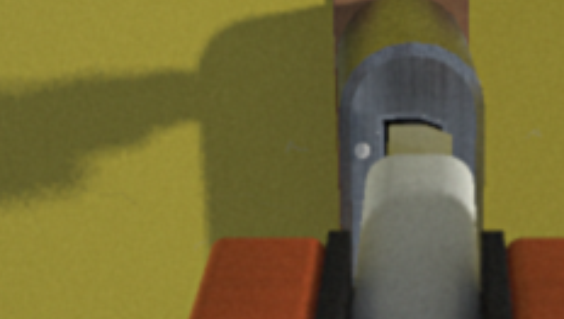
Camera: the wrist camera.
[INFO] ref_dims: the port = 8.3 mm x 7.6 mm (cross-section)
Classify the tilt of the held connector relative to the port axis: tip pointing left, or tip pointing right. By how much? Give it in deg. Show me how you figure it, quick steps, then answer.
Tip at (420, 155)
30 mm back along its center line: (417, 274)
If it were straight, that would be at (440, 265)
The difference has a component of 23.9 px left
At about 10.03 px/mm, that's 23.9 / 10.03 = 2.4 mm
Its tail end leans asin(2.4 / 30) = 5° that way, so its tip points right
Answer: right, 5°
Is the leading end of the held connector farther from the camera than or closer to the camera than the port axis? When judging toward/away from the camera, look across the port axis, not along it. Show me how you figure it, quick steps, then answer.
Tip at (420, 155), port at (413, 148)
Gap along the axis ≈ 13.0 mm
Pushed straight in, it lands at (414, 118)
Its miss has a component of 29.1 px closer to the camera
Scale that way ≈ 7.33 px/mm
Offset = 29.1 / 7.33 = 4.0 mm
Answer: closer
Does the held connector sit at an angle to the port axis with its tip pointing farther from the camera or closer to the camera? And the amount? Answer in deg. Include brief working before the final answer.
If it were straight, the held connector would be seen about 22° from end-on
It's seen about 23° from end-on
Its tail end leans 23 - 22 = 1° farther from the camera, so its tip points closer to the camera
Answer: closer, 1°
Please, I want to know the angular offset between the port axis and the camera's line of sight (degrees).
21°
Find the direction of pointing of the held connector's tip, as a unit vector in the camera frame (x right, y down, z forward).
[0.00, -0.43, 0.90]
